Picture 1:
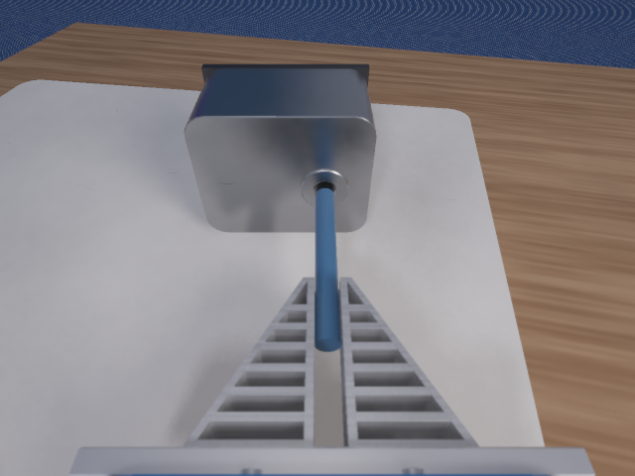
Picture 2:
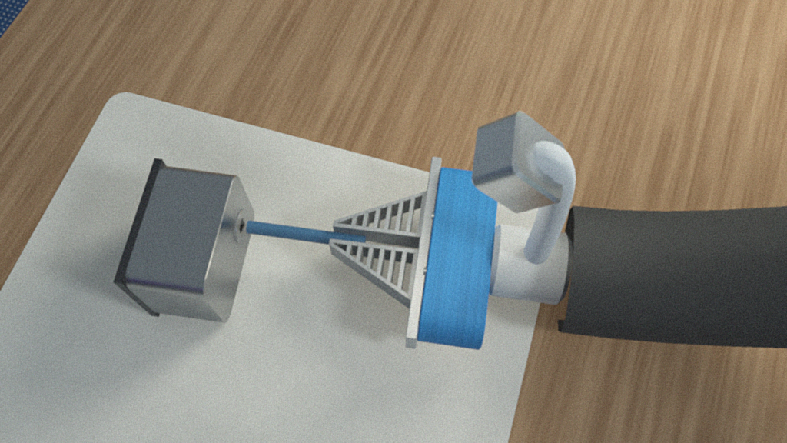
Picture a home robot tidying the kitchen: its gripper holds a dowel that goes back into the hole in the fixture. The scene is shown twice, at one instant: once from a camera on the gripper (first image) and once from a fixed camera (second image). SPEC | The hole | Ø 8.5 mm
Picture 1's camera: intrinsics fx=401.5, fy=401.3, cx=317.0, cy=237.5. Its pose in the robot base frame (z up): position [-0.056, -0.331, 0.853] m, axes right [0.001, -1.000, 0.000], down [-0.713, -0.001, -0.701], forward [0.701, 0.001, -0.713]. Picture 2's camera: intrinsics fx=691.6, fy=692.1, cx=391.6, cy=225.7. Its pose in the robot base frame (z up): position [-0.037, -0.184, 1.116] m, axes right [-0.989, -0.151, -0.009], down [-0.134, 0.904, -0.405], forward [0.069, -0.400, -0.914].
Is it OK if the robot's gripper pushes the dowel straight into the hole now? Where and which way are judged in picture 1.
Yes. It's lined up and straight, so guide it straight in.
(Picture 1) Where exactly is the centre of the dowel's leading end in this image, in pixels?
[324, 195]
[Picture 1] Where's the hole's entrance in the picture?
[324, 190]
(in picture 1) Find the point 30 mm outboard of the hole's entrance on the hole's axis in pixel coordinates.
[325, 241]
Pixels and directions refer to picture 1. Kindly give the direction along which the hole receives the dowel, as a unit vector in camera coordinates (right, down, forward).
[0.00, -0.71, 0.70]
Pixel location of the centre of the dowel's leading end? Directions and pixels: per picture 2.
[248, 226]
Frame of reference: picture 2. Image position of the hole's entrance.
[242, 225]
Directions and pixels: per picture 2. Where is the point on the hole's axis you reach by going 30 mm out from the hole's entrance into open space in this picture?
[292, 232]
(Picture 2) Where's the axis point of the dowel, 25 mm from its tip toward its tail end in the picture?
[289, 232]
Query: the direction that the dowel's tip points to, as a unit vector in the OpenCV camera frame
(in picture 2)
[-0.99, -0.13, 0.07]
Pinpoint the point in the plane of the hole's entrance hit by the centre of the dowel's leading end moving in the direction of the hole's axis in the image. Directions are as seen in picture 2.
[242, 226]
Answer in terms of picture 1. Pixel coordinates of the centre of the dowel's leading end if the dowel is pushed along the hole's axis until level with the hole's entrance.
[324, 190]
